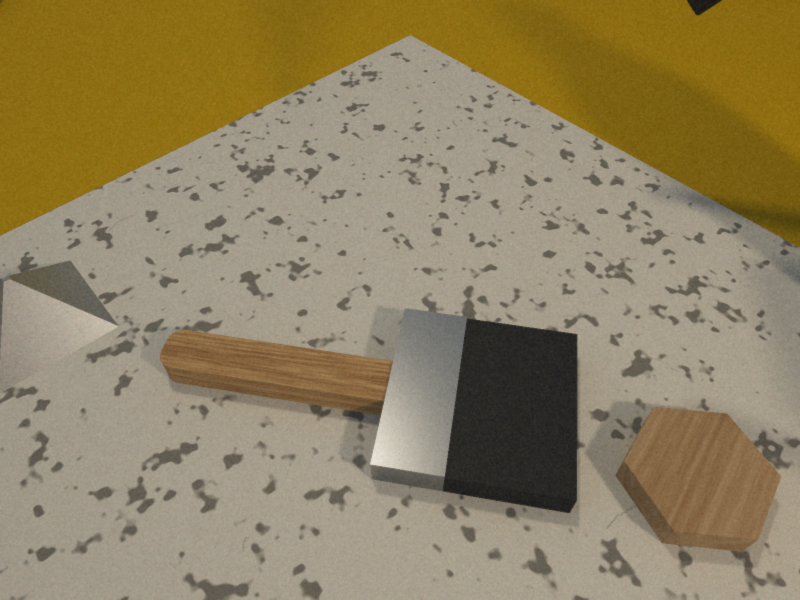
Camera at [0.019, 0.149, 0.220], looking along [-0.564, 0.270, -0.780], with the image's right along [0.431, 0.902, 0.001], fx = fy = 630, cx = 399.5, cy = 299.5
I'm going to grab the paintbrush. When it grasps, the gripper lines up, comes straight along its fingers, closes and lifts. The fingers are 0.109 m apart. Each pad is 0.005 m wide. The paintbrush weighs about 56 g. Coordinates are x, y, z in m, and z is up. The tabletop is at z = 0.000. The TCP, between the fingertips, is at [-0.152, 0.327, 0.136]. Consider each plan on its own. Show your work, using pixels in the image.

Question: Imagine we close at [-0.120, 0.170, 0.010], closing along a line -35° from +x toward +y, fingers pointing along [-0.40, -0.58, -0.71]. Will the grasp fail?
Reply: Open fingertips: [252, 502] and [327, 266]
Their height above the table: 0.010 m
Way in: clear.
The fingers overlap it by 0.006 m from their tips.
Width at the pads: 0.017 m
Once gripped, the pads press on it head-on.
Weight: about 56 g
Center of mass: [415, 392]
The pads can hold that.
Answer: No

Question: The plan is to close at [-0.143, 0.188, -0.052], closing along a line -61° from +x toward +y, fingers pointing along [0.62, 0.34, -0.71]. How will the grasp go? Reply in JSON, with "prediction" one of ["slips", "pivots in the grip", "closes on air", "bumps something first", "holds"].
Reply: Open fingertips: [253, 470] and [393, 315]
Their height above the table: -0.052 m
Way in: a finger hits the table at [119, 360].
Answer: {"prediction": "bumps something first"}

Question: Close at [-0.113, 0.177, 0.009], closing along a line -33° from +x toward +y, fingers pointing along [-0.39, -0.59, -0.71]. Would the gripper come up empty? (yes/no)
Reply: Open fingertips: [285, 511] and [345, 271]
Their height above the table: 0.009 m
Way in: clear.
The fingers overlap it by 0.007 m from their tips.
Width at the pads: 0.017 m
Once gripped, the pads press on it head-on.
Weight: about 56 g
Center of mass: [415, 392]
The pads can hold that.
Answer: no

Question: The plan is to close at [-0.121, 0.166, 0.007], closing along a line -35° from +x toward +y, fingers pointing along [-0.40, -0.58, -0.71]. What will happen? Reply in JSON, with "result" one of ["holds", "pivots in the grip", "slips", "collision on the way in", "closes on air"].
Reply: Open fingertips: [243, 506] and [319, 270]
Their height above the table: 0.007 m
Way in: clear.
The fingers overlap it by 0.009 m from their tips.
Width at the pads: 0.017 m
Once gripped, the pads press on it head-on.
Weight: about 56 g
Center of mass: [415, 392]
The pads can hold that.
Answer: {"result": "holds"}

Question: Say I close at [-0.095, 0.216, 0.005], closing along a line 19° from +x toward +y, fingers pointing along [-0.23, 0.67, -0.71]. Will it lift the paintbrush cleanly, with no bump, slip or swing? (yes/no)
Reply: Open fingertips: [337, 303] and [538, 474]
Their height above the table: 0.005 m
Way in: a finger hits the paintbrush at [522, 491].
Answer: no

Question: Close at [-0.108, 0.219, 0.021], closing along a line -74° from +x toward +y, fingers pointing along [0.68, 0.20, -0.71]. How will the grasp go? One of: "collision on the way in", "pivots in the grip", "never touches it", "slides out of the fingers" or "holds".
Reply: Open fingertips: [308, 413] and [514, 260]
Their height above the table: 0.021 m
Way in: clear.
Between the pads: nothing. They close 0.008 m to the side of it.
Answer: never touches it

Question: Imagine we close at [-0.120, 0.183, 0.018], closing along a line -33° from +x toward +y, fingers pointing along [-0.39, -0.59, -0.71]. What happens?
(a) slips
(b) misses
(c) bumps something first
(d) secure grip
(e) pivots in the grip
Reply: Open fingertips: [290, 475] and [349, 242]
Their height above the table: 0.018 m
Way in: clear.
Between the pads: nothing. They close 0.006 m to the side of it.
Answer: b
